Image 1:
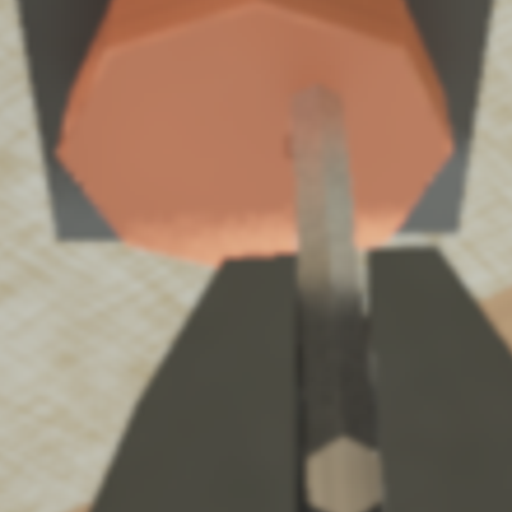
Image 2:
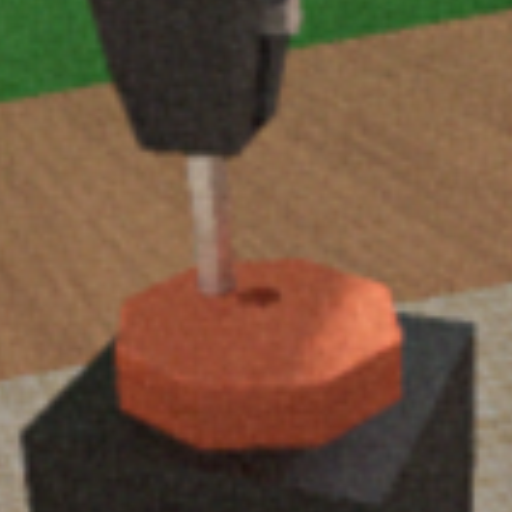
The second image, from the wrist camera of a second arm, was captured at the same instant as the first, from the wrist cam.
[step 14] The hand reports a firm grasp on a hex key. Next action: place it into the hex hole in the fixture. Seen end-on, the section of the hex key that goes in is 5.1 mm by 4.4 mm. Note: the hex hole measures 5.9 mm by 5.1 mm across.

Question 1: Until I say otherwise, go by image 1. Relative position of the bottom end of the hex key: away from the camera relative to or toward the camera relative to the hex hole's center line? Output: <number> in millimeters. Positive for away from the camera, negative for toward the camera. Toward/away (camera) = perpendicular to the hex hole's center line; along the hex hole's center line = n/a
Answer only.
-5.5
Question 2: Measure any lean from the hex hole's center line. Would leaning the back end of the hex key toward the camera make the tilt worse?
Yes
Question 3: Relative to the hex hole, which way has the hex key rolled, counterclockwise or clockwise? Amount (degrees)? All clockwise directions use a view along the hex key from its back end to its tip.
Can't tell exactly from this view: probably between 12° clockwise and 16° counterclockwise. I'd look again from closer, or from another side.
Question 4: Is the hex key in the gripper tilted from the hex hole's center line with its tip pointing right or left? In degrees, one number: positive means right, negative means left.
-2
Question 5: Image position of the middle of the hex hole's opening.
(315, 145)
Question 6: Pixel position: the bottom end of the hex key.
(316, 103)
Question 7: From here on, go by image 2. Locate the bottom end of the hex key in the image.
(217, 289)
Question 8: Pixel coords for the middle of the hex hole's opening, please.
(259, 296)
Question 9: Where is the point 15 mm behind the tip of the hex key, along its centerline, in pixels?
(208, 175)
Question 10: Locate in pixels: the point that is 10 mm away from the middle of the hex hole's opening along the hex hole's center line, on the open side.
(255, 221)
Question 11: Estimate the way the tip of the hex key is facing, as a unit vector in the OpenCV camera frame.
[0.11, 0.94, 0.33]
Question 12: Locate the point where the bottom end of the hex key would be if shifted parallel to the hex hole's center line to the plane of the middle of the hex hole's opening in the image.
(217, 291)
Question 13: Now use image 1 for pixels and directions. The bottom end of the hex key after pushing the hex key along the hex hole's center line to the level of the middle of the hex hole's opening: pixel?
(316, 101)
